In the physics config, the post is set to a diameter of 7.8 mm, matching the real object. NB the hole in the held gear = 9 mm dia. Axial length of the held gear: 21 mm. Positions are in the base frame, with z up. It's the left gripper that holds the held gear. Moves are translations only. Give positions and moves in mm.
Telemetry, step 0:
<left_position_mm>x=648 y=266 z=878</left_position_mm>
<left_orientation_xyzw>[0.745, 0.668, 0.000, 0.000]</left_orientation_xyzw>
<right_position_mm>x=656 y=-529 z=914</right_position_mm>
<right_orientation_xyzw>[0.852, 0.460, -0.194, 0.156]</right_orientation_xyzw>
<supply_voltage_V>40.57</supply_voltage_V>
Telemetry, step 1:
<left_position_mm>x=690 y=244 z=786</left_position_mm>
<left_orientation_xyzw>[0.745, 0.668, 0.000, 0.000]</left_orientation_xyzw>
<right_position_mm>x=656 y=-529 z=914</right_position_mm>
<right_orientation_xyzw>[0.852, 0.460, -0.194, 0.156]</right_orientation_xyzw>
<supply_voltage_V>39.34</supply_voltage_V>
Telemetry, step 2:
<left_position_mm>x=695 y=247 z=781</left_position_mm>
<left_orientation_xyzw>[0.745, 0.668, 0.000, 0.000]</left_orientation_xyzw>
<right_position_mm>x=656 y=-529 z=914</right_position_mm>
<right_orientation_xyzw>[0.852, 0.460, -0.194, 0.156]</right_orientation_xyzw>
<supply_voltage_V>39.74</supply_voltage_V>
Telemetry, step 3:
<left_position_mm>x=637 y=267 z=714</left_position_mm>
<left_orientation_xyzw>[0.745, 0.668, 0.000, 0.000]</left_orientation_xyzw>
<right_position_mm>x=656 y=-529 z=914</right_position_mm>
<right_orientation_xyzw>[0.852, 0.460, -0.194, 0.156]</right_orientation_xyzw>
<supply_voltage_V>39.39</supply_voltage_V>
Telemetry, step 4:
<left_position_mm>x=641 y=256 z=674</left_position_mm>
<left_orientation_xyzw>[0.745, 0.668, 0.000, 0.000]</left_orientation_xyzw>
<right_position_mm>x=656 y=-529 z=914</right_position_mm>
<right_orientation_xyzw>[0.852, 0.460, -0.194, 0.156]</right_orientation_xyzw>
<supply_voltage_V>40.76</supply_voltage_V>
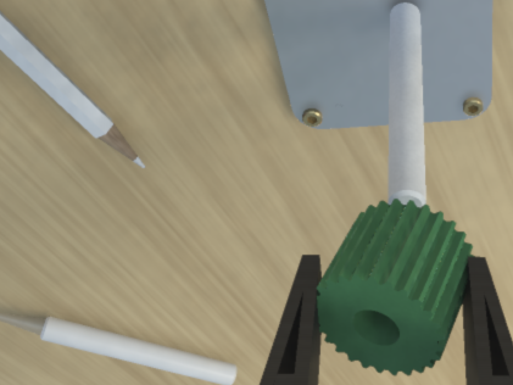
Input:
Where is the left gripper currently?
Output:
x=641 y=256 z=674
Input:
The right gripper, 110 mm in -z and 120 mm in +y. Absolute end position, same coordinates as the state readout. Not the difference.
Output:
x=656 y=-409 z=804
